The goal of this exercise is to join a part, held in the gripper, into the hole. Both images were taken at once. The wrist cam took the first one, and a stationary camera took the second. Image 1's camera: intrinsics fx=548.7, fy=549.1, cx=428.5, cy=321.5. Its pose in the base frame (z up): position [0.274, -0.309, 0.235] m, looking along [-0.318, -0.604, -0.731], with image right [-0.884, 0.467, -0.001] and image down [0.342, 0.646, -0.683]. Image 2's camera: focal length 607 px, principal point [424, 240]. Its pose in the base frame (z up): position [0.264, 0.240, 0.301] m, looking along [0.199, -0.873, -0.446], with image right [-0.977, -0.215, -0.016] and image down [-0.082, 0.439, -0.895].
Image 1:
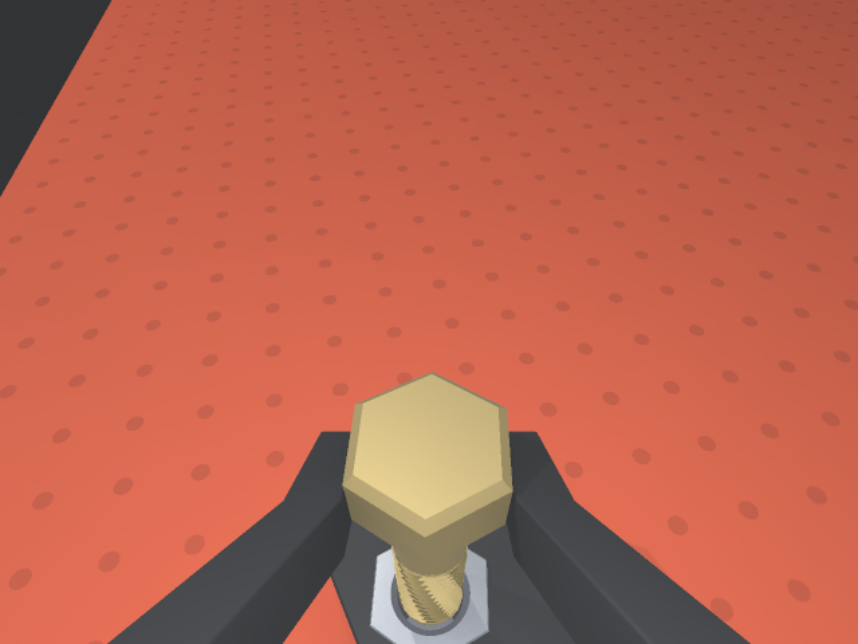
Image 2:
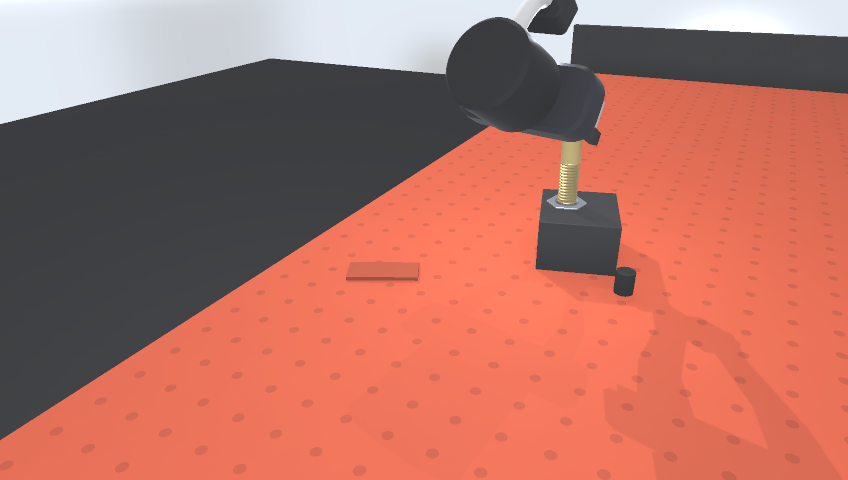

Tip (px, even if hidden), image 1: [430, 591]
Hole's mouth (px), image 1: [430, 591]
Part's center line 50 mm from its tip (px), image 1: [429, 523]
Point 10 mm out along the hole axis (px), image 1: [430, 580]
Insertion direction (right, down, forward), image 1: [0.00, 0.68, 0.73]
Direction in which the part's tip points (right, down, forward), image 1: [0.00, 0.68, 0.73]
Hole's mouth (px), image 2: [566, 201]
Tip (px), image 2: [566, 201]
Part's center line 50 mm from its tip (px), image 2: [571, 154]
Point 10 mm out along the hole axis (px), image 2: [567, 192]
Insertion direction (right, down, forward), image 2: [0.02, 0.89, 0.45]
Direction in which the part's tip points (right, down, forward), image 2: [0.02, 0.90, 0.44]
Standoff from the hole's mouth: 0 mm
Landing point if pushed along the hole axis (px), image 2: [566, 201]
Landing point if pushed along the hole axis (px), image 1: [430, 591]
